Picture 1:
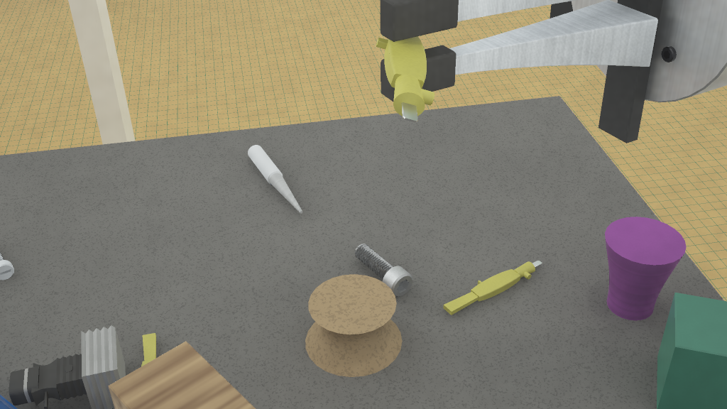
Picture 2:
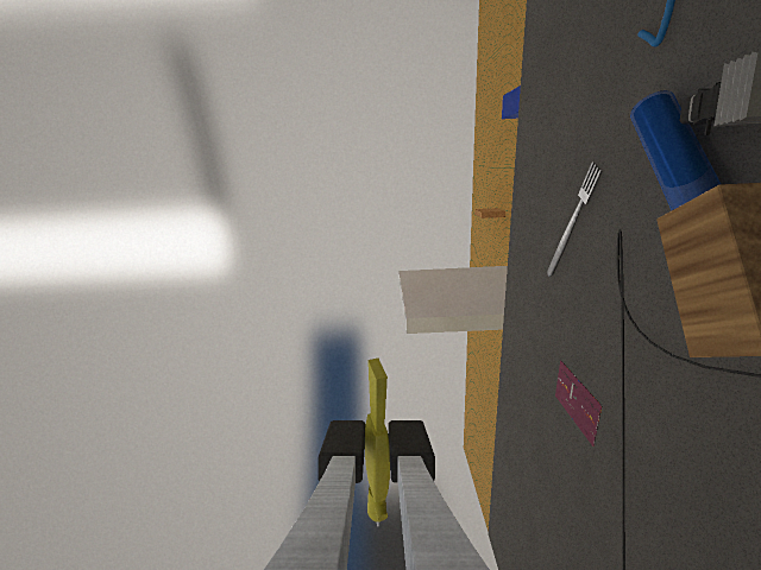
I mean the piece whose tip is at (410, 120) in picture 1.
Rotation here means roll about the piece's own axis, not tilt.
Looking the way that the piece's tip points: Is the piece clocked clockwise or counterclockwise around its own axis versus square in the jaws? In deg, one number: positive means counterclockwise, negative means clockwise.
18
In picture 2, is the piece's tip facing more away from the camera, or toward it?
away
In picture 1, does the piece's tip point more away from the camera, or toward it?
toward
